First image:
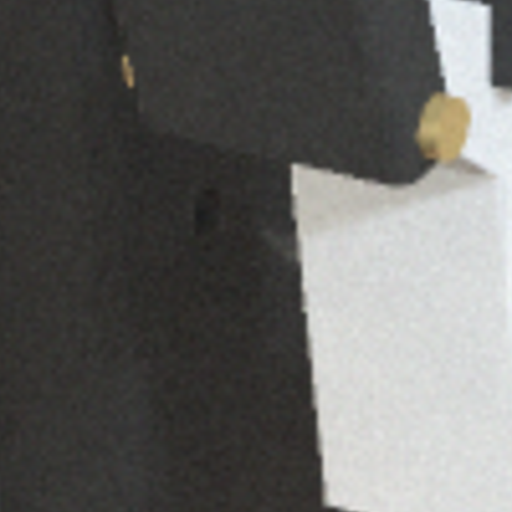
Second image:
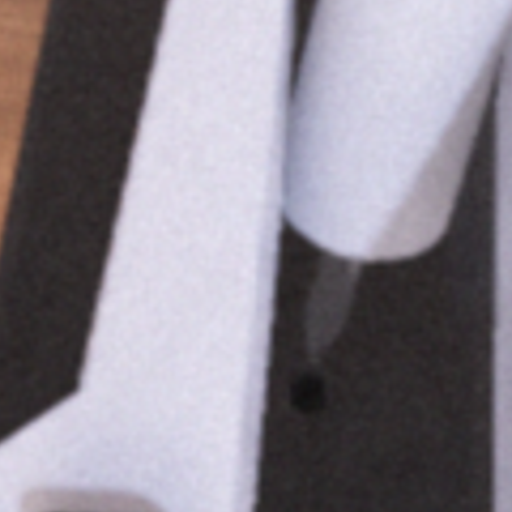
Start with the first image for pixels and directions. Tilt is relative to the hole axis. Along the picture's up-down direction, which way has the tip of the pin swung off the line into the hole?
Upward
